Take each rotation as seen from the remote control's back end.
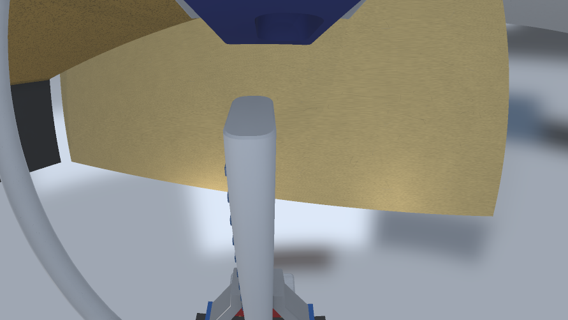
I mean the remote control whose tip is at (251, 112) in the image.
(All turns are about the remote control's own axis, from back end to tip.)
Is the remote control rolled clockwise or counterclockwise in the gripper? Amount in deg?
2° clockwise
